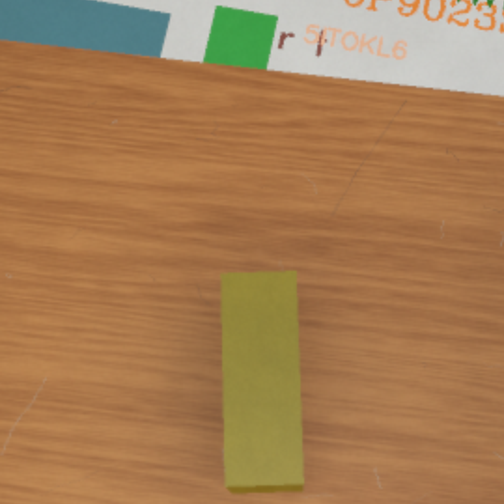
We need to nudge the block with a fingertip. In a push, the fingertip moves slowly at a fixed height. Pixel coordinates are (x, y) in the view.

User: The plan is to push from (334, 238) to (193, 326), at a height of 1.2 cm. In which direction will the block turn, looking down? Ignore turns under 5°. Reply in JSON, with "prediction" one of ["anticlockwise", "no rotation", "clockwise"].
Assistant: {"prediction": "anticlockwise"}
